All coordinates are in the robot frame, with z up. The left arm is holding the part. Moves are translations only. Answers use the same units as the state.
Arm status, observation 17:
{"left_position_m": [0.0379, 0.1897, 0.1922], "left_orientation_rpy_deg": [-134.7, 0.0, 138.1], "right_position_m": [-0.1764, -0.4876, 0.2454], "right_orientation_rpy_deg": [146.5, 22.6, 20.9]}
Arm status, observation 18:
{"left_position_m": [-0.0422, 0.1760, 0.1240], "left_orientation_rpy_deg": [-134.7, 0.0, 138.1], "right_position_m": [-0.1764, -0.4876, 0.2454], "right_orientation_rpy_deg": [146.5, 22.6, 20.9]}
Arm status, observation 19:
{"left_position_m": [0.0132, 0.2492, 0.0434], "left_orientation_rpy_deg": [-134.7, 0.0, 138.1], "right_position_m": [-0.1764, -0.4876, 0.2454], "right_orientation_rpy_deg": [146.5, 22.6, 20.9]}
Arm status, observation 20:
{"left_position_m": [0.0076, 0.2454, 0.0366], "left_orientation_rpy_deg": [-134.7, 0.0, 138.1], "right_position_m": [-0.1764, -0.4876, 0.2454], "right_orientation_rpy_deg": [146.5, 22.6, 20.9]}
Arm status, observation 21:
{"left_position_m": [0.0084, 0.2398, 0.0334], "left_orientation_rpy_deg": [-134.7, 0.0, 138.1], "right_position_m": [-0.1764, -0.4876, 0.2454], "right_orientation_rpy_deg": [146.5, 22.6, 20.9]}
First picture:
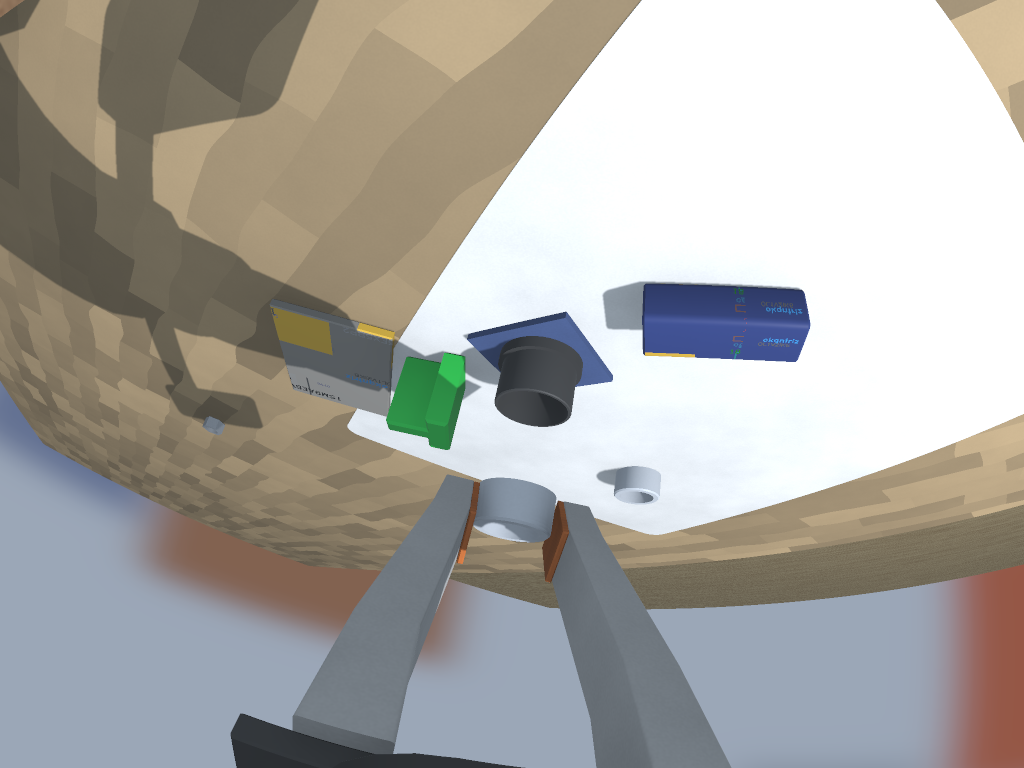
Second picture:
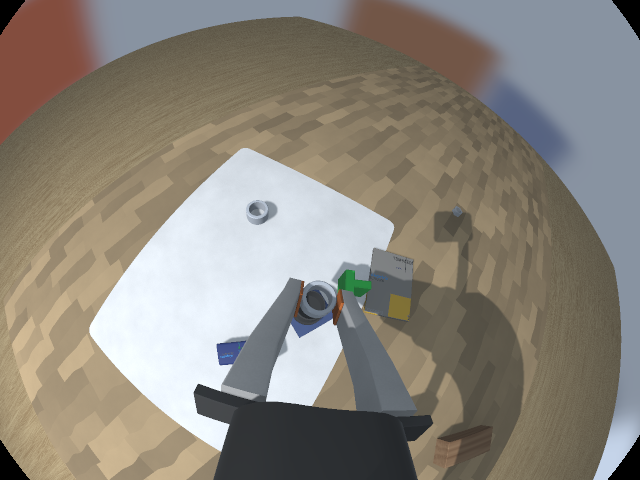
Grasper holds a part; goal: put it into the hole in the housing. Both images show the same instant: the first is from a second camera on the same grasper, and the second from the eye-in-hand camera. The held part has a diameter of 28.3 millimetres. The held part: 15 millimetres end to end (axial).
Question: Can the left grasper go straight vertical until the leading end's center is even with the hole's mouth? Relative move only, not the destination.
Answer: [0.0000, 0.0000, -0.0368]

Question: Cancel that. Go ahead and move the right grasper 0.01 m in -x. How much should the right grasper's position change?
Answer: [-0.0100, 0.0000, 0.0000]
